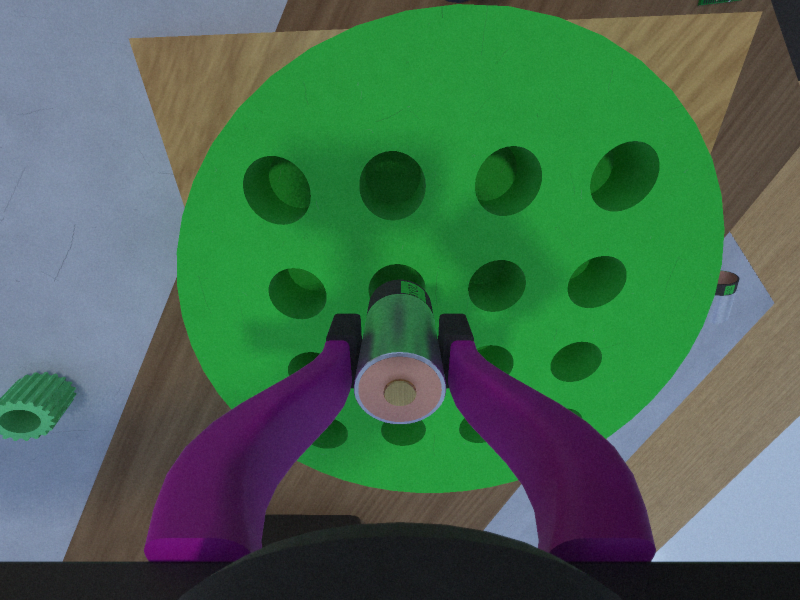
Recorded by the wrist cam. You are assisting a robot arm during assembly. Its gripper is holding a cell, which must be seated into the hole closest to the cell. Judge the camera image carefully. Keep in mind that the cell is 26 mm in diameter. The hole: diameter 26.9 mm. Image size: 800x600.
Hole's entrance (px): (397, 290)
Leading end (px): (399, 308)
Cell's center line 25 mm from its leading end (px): (399, 341)
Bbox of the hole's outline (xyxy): [368, 264, 425, 315]
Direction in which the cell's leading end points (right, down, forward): [0.00, -0.44, 0.90]
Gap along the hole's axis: 19.9 mm
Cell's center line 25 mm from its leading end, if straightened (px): (401, 343)
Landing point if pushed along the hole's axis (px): (399, 287)
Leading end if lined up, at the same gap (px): (397, 312)
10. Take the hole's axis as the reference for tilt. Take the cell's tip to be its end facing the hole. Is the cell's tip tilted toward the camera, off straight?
No.
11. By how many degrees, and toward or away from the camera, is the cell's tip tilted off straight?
2 degrees, away from the camera.
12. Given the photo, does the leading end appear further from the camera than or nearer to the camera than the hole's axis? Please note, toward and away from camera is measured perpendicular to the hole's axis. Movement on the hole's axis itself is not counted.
Nearer
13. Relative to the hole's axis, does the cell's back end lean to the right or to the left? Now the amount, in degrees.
1° left
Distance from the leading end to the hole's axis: 2.1 mm
